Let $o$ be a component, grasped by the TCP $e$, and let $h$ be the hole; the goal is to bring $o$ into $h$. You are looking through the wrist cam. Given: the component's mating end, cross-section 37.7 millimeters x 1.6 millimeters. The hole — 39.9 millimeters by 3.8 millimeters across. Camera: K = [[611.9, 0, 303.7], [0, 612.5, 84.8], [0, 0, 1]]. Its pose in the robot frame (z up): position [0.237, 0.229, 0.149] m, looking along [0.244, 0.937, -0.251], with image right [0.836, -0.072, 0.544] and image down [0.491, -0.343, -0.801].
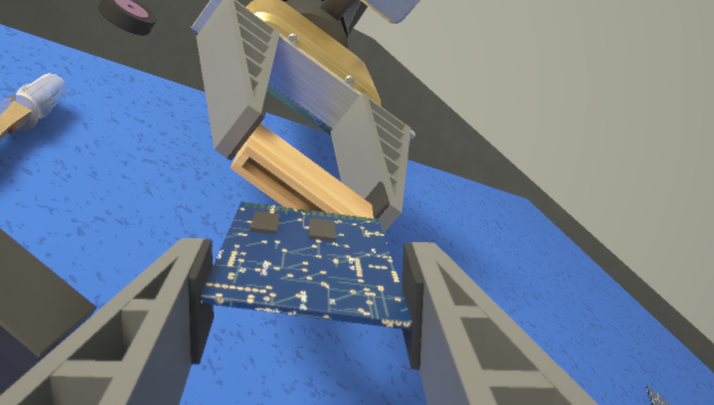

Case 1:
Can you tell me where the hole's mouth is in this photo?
[303, 203]
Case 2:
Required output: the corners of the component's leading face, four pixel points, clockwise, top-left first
[241, 201], [378, 218], [377, 224], [240, 207]
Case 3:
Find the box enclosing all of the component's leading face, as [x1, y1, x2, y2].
[240, 201, 378, 224]
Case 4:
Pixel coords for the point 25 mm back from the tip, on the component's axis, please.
[308, 245]
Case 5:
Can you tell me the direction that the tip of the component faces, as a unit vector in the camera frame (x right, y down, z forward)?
[0.02, -0.09, 1.00]
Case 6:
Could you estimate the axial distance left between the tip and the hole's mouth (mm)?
3
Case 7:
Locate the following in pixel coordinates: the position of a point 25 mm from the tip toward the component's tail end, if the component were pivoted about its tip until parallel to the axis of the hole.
[304, 259]
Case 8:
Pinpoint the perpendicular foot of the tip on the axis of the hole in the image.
[302, 208]
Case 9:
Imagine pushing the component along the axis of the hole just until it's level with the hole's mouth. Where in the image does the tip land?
[309, 208]
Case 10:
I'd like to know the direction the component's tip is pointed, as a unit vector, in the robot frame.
[0.21, 0.96, -0.16]
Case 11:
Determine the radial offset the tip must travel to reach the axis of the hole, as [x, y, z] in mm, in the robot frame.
[-2.1, 0.4, 0.1]
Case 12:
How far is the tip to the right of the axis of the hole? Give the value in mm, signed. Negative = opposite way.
2
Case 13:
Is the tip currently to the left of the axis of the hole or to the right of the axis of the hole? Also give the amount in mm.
2 mm right
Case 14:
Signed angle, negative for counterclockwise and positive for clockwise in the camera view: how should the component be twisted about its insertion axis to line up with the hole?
30°
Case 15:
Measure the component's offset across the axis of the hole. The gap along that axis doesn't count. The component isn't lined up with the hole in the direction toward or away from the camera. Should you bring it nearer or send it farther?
Nearer
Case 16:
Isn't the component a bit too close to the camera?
No
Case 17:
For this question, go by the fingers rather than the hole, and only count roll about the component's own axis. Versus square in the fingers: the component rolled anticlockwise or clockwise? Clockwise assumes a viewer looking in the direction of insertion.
Clockwise
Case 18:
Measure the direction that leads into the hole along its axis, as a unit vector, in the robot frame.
[0.17, 0.98, -0.03]
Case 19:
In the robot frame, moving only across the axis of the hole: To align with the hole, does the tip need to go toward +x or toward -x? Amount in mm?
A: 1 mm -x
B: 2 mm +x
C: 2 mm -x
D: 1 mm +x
C
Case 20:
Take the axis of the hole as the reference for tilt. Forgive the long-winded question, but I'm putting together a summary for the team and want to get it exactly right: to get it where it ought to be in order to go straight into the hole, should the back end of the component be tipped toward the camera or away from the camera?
Away
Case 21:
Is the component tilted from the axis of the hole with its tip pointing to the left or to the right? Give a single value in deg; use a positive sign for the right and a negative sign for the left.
-1
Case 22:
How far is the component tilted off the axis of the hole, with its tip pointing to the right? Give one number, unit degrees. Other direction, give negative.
-1
